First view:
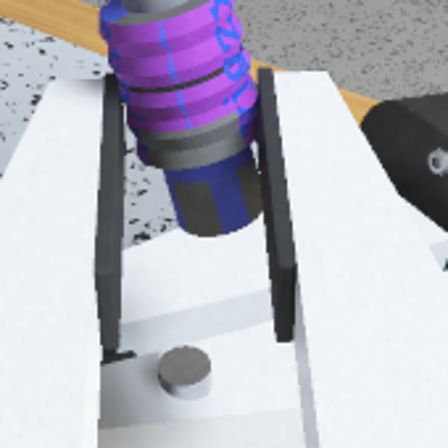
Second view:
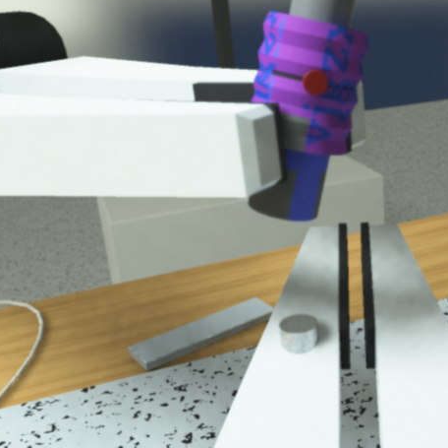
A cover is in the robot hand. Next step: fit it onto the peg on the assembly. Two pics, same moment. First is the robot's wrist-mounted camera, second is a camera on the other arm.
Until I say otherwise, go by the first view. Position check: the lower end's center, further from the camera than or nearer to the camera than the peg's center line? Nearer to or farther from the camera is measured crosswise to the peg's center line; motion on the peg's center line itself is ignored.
further

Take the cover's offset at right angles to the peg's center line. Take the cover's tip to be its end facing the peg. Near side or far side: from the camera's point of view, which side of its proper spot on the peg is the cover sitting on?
Far side

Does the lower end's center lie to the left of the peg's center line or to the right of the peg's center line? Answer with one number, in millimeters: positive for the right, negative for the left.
6.1

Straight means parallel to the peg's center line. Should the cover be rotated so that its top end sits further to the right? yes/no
yes

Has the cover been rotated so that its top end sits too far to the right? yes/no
no

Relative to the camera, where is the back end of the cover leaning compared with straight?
Away from the camera

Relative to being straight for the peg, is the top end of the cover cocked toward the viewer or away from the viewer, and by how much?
Away from the viewer, 10°
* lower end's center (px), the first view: x=222, y=212
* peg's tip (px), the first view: x=184, y=365
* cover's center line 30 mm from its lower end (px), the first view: x=168, y=20
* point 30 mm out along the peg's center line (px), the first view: x=178, y=210
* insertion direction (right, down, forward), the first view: [0.02, 0.84, 0.54]
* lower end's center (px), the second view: x=282, y=210
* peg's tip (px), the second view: x=298, y=323
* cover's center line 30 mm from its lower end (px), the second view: x=315, y=43
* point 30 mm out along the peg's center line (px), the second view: x=287, y=182
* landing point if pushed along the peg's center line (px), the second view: x=293, y=341
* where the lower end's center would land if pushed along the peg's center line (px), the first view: x=224, y=348
